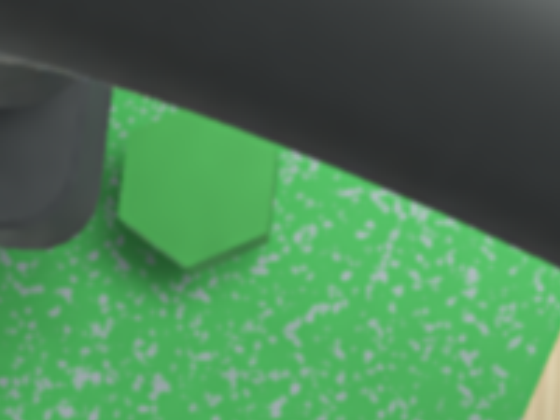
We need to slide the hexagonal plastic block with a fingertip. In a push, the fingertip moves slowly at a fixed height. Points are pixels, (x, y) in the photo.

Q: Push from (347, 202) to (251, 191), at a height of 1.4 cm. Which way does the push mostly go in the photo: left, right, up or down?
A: left

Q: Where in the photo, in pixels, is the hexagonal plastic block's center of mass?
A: (200, 188)

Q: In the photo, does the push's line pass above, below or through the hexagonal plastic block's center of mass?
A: Through it

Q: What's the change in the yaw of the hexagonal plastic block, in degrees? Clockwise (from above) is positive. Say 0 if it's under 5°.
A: 0
